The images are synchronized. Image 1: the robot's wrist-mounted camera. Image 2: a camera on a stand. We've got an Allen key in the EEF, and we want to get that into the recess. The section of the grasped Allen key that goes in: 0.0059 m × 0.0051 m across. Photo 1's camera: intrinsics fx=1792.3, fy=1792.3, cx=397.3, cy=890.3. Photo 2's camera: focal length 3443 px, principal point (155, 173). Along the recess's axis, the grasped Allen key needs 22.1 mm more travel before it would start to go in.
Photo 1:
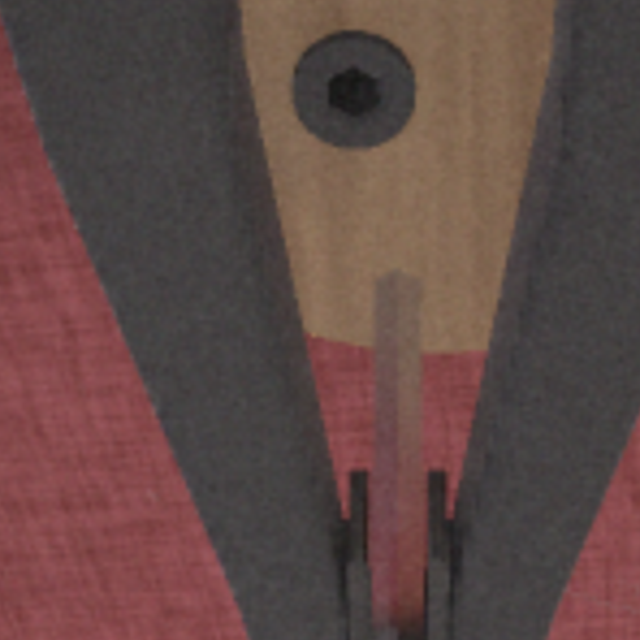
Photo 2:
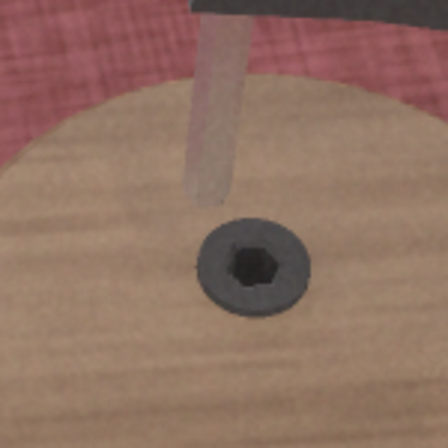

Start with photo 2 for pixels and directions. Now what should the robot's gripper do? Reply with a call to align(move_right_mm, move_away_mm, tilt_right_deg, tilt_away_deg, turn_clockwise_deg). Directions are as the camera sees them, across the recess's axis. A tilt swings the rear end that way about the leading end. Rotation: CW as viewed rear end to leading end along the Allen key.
align(6.9, 6.5, 0, 0, -2)
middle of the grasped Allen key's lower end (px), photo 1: (397, 287)
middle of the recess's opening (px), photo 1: (353, 96)
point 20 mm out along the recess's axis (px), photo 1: (351, 214)
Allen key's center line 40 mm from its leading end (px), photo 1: (397, 564)
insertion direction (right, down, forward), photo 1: [0.00, -0.86, 0.51]
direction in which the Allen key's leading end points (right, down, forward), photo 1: [0.00, -0.86, 0.51]
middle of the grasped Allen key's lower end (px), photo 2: (206, 191)
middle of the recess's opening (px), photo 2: (254, 263)
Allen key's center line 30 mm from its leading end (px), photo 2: (225, 29)
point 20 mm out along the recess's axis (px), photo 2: (268, 166)
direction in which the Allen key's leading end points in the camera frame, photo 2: [-0.06, 0.60, 0.80]
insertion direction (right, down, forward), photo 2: [-0.06, 0.60, 0.80]
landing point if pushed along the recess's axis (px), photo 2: (193, 298)
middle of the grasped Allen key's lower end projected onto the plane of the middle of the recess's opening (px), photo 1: (397, 157)
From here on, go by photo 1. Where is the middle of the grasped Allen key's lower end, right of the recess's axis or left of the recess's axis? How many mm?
right, 5.1 mm
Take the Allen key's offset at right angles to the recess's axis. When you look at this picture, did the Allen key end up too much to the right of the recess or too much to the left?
right
